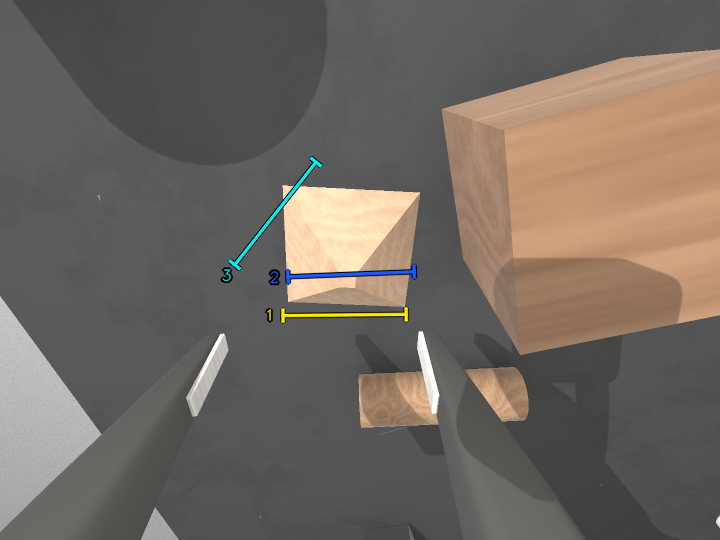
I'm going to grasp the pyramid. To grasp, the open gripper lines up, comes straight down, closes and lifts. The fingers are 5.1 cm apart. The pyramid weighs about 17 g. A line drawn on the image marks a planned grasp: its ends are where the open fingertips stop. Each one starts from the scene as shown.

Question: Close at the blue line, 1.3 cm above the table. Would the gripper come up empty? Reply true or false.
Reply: true

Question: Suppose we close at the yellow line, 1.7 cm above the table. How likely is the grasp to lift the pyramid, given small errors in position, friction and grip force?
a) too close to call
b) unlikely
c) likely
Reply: b
